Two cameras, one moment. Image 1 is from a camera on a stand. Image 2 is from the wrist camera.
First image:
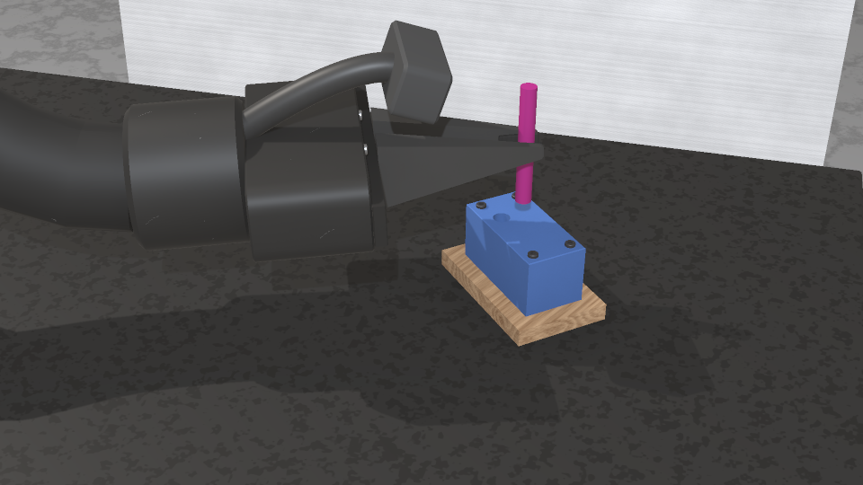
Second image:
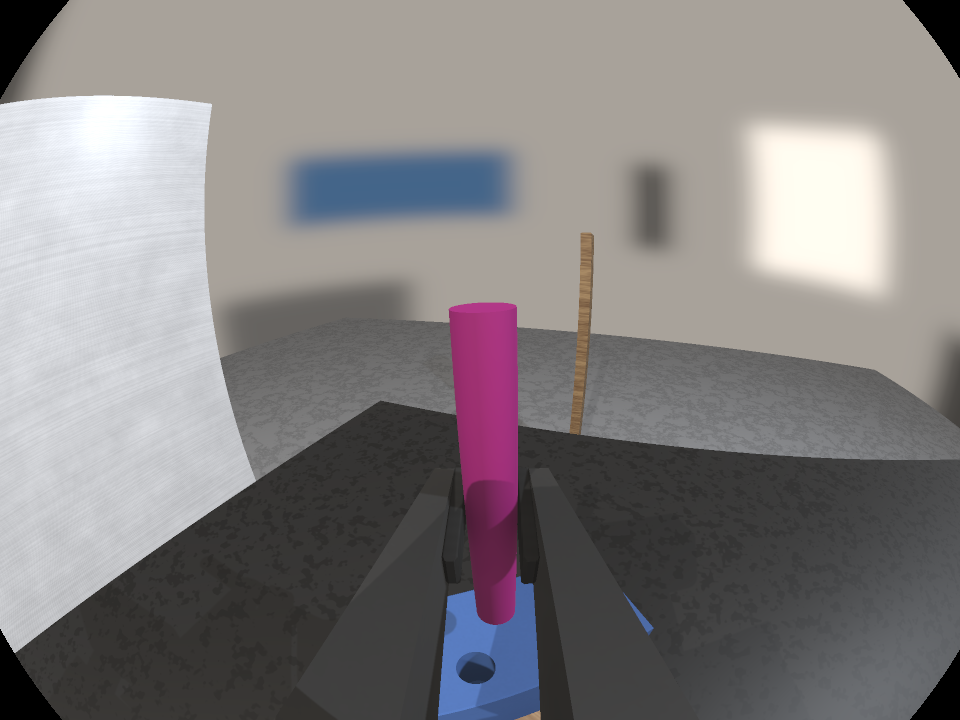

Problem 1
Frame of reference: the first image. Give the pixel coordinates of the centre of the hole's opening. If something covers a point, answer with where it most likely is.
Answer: [501, 217]

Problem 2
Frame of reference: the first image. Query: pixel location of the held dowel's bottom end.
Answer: [523, 200]

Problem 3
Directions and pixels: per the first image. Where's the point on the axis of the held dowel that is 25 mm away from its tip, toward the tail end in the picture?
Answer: [525, 154]

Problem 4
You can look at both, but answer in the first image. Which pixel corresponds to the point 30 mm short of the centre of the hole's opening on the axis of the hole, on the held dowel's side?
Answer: [503, 165]

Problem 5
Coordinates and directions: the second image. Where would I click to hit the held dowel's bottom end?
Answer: [495, 609]

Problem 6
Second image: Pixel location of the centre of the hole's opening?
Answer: [475, 667]

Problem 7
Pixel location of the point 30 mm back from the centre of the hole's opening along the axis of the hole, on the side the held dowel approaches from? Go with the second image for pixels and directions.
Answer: [469, 602]

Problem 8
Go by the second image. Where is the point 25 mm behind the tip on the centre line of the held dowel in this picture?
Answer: [492, 532]

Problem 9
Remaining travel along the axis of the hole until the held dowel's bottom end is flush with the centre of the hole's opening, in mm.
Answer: 12.1 mm

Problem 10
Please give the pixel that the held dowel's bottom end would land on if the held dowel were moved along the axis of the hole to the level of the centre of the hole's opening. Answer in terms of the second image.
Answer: [495, 633]

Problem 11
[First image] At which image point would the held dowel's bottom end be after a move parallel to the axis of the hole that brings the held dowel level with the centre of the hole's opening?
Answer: [522, 221]

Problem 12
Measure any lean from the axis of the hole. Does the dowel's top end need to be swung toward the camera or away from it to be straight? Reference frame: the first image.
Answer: The top end needs to be swung toward the camera.

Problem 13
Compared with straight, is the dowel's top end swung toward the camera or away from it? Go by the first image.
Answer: The top end is swung away from the camera.

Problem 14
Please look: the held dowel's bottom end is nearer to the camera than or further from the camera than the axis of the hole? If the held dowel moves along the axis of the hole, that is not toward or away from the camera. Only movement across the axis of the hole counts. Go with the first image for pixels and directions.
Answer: nearer

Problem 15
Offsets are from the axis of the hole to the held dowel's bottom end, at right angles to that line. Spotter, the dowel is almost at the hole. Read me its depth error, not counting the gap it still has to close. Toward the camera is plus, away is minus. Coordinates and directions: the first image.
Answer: +2.3 mm

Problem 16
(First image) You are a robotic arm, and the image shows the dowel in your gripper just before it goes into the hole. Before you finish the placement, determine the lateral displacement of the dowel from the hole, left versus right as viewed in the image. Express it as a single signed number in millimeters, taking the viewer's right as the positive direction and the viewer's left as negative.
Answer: +10.2 mm

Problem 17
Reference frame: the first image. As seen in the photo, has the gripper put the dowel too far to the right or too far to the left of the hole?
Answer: It has put it too far to the right.

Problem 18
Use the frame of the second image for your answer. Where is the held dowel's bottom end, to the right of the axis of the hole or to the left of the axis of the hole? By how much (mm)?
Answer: 4.7 mm right
